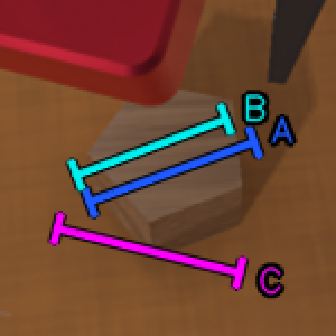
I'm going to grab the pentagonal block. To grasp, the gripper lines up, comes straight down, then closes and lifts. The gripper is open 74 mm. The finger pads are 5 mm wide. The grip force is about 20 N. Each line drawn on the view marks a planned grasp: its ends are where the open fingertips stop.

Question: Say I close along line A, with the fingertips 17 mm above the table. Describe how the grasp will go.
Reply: It's held firmly, and lifts cleanly.
